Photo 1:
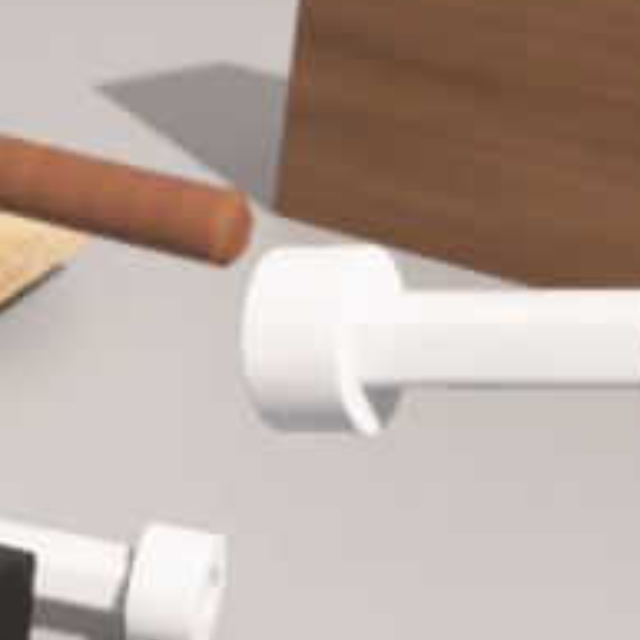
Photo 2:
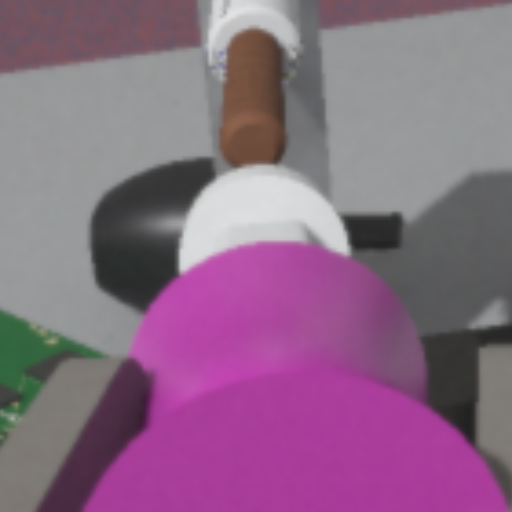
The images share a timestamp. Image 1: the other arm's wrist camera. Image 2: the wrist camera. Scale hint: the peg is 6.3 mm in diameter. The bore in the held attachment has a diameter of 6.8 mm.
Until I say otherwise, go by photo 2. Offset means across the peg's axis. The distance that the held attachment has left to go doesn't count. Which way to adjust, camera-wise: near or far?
Near.
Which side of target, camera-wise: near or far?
Far.
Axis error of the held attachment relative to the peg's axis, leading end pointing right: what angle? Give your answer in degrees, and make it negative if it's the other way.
-1
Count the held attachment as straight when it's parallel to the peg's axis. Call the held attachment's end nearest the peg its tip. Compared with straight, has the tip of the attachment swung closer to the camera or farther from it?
farther
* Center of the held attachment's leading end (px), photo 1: (278, 340)
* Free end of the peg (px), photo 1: (240, 232)
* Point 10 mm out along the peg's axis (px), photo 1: (352, 259)
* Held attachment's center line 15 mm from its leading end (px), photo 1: (452, 339)
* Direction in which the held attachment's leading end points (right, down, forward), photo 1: [-0.90, -0.06, 0.43]
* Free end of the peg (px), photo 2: (252, 146)
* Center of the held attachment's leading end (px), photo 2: (263, 243)
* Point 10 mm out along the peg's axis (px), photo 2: (252, 184)
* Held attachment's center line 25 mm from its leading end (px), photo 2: (268, 297)
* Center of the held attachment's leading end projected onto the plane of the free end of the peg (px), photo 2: (263, 225)
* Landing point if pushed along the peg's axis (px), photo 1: (230, 327)
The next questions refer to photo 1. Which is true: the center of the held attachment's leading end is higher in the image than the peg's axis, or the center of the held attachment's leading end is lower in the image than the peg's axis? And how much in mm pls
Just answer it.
8 mm lower
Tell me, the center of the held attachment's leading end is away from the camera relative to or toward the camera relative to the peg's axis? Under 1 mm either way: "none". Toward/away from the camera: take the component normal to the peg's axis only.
Away
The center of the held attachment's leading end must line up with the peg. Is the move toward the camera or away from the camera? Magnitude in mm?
3 mm toward
